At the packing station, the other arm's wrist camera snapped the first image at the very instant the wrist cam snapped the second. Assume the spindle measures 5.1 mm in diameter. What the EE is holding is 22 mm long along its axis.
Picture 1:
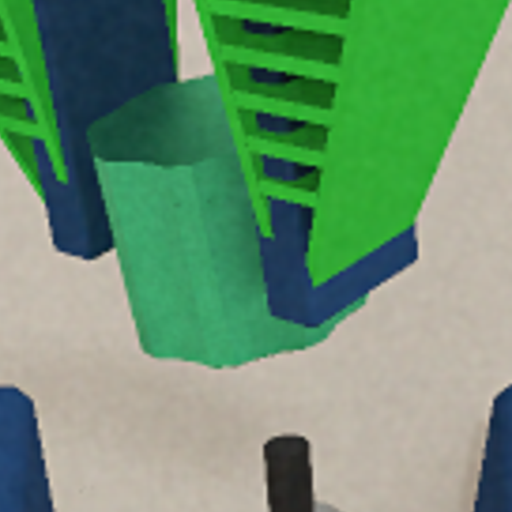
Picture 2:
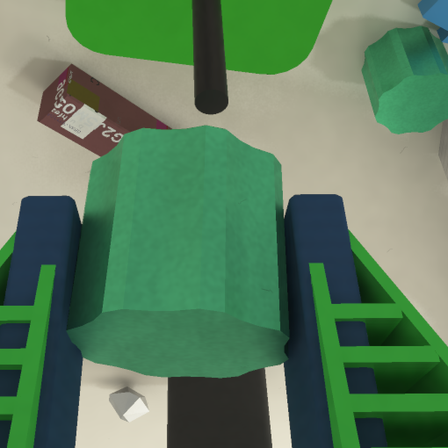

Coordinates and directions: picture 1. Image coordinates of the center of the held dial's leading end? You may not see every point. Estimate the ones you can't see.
(250, 309)

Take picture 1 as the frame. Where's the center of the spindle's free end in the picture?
(286, 445)

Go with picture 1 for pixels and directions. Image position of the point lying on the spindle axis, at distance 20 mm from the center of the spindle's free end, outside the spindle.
(274, 276)

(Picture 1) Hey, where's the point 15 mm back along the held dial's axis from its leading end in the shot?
(223, 181)

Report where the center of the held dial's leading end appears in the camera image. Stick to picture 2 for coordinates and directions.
(187, 182)

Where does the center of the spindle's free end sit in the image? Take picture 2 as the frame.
(211, 102)

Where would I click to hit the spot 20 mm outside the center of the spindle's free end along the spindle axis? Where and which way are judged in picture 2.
(216, 209)

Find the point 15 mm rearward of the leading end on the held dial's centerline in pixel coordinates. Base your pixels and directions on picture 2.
(182, 286)

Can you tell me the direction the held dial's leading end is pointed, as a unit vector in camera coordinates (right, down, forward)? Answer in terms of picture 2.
[0.05, -0.84, 0.54]

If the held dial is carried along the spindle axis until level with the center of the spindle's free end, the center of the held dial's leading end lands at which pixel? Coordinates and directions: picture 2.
(186, 102)

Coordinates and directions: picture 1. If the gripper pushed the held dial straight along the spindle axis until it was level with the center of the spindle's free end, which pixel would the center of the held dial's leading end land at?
(261, 436)

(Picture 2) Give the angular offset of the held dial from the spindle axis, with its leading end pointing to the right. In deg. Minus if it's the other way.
3

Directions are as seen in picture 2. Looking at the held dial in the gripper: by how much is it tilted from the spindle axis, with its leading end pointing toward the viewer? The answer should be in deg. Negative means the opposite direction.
6

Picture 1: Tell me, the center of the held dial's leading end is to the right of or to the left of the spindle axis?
left

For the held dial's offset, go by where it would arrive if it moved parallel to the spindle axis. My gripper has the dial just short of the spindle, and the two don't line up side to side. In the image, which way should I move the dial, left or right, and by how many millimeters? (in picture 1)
Right, 3 mm

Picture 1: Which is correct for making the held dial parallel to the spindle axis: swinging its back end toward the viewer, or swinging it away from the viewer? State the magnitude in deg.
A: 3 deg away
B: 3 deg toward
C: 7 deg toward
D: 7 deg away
A
